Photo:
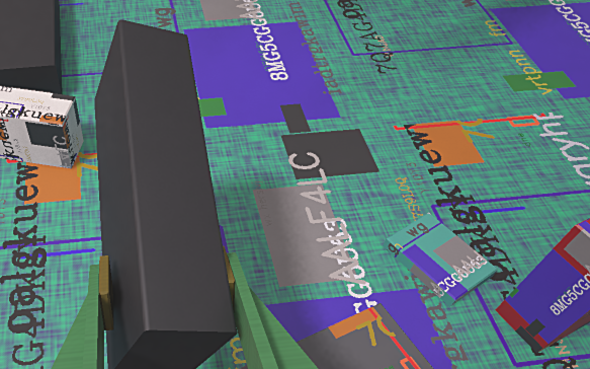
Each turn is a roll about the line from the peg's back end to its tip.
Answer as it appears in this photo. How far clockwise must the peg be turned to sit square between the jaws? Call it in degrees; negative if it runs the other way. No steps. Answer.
-19
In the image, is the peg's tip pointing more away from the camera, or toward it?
Away
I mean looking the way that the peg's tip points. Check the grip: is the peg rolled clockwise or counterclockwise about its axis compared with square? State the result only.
Clockwise
